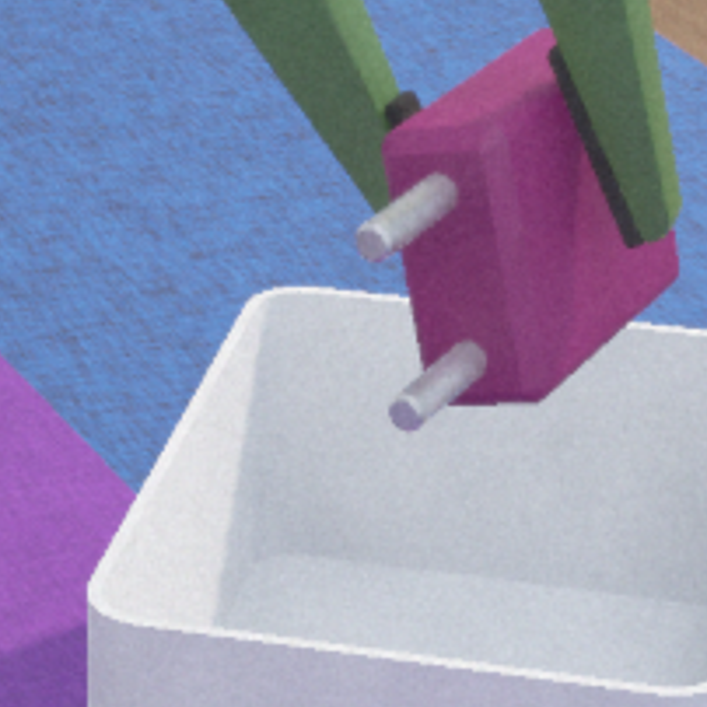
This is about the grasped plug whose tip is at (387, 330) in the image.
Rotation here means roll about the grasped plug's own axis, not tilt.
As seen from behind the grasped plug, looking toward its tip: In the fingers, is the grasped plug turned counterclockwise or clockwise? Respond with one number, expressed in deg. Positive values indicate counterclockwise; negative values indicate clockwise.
13

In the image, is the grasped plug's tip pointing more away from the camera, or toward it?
Toward

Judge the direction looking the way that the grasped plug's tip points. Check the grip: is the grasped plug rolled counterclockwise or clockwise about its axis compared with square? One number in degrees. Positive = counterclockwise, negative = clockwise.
13

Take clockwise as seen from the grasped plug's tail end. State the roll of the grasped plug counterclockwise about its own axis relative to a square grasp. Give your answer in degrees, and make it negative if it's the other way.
13
